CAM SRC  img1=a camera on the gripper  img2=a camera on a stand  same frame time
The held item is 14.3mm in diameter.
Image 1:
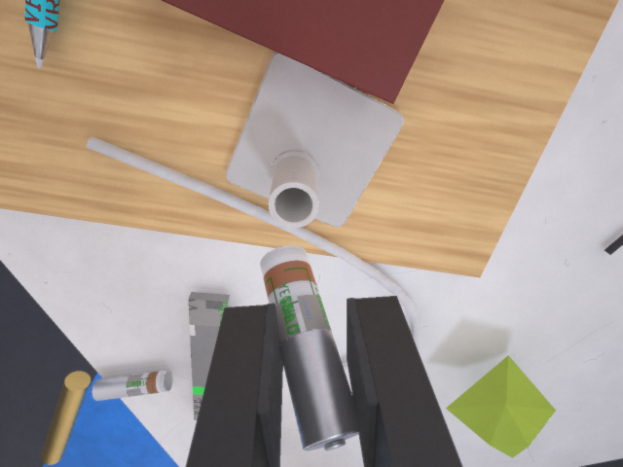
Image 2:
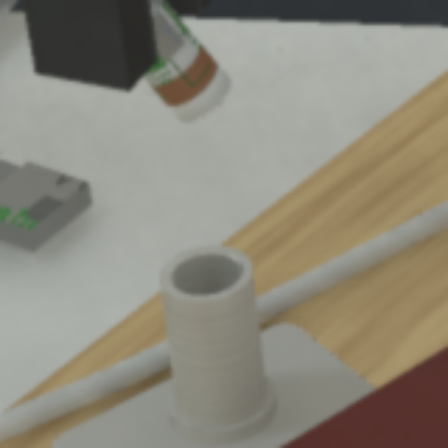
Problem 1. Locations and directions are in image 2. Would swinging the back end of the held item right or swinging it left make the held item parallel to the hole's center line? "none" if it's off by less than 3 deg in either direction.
Right

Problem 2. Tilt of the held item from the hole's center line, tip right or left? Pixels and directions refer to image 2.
Right

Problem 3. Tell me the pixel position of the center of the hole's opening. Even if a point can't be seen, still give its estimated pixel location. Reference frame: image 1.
[293, 205]

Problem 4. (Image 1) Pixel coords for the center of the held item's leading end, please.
[283, 258]

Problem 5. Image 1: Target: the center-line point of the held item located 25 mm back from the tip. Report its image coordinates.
[305, 337]

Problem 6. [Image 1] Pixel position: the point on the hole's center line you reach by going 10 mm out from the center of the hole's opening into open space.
[293, 216]

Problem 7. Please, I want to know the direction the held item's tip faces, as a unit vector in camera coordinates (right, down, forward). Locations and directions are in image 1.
[-0.28, -0.79, 0.55]

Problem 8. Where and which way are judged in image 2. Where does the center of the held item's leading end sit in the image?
[205, 100]

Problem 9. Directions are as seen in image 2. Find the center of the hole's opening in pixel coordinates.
[206, 272]

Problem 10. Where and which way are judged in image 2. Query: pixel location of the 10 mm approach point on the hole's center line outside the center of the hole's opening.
[201, 236]

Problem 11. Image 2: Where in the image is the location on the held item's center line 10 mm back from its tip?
[178, 68]

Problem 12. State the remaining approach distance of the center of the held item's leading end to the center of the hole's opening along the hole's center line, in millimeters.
45.7 mm

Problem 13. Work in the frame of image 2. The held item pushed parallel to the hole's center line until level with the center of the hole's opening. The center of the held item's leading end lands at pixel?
[226, 270]

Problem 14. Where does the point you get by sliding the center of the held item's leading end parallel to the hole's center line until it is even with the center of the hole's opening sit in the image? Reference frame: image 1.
[287, 197]

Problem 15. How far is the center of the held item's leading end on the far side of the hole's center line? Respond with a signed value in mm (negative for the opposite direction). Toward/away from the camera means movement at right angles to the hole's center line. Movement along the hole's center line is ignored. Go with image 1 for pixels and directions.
-3.6
